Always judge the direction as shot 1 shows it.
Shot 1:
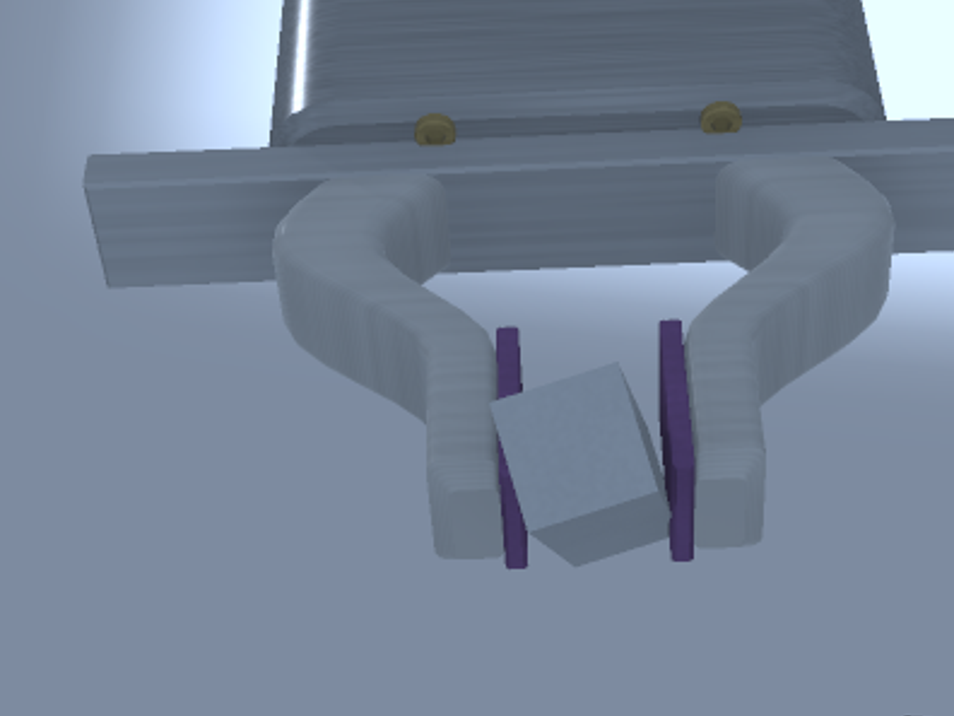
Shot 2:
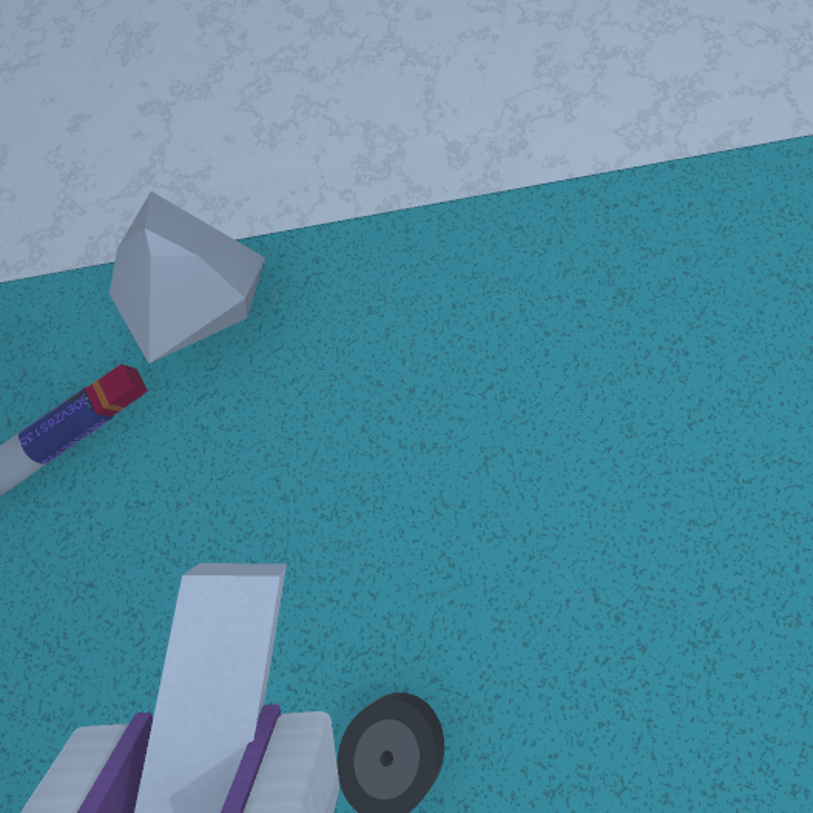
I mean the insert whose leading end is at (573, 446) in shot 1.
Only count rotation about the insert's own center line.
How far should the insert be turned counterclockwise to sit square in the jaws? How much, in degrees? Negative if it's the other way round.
-14

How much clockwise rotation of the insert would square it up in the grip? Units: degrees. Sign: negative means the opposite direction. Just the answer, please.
+14
